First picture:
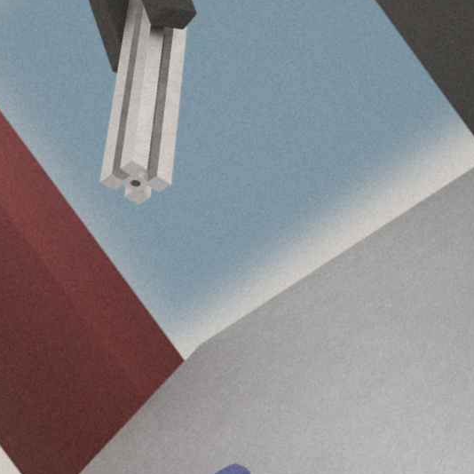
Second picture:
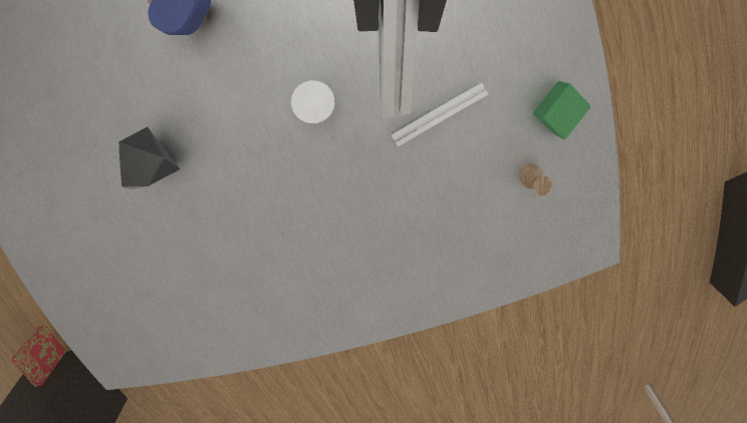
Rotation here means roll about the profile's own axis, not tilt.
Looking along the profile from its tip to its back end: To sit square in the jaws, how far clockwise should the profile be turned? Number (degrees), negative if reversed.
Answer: -11
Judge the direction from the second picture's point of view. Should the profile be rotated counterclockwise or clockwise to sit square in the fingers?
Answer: Clockwise
